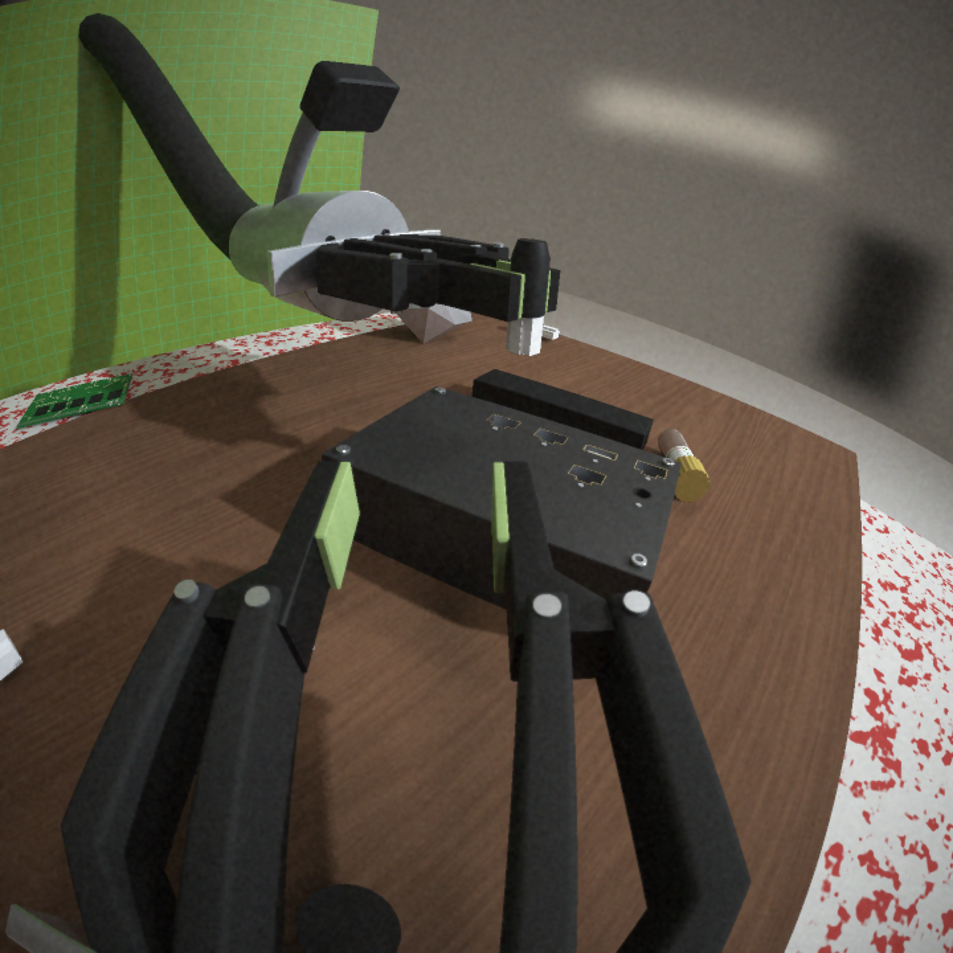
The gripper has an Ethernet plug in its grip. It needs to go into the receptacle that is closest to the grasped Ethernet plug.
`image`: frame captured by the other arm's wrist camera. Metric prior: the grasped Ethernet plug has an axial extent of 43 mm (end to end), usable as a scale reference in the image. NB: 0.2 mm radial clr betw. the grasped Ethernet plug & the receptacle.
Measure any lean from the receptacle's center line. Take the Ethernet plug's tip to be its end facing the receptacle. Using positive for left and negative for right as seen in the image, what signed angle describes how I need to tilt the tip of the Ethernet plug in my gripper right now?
3°

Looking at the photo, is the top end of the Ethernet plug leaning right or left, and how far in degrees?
Left, 3°

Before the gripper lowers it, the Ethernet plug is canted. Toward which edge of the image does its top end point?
Left

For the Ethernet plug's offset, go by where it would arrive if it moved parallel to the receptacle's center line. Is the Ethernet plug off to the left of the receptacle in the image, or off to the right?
It's off to the right.

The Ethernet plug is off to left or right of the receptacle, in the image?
Right

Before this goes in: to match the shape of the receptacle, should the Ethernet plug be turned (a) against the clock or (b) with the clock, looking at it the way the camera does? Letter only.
a
